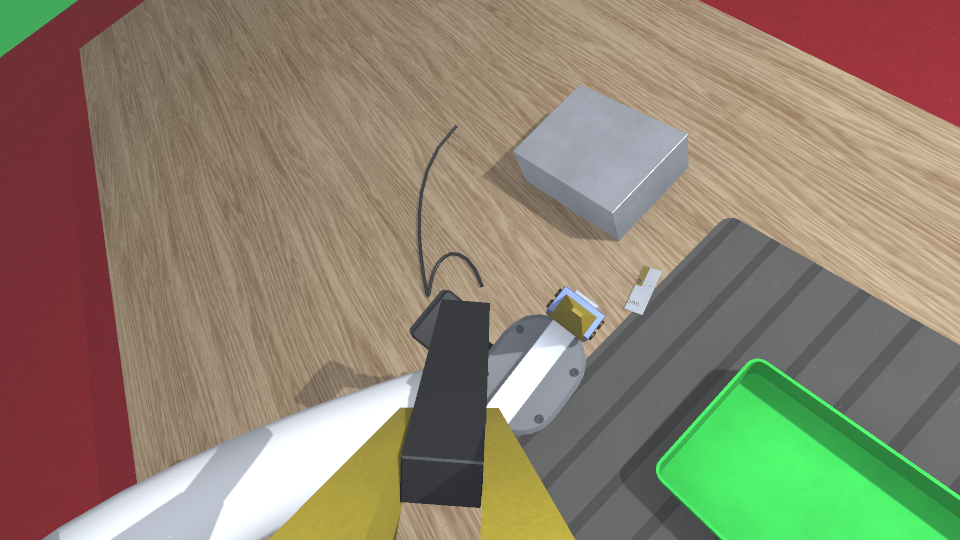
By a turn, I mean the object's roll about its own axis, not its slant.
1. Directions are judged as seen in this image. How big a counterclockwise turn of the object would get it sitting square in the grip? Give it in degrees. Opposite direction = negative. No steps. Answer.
+4.7

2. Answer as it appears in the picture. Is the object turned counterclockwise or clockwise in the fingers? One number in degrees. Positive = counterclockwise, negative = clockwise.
-4.7

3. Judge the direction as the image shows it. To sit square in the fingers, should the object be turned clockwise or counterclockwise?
counterclockwise

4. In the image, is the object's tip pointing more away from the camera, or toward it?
away

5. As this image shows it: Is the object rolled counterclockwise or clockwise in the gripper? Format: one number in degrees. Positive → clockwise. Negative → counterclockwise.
+4.7
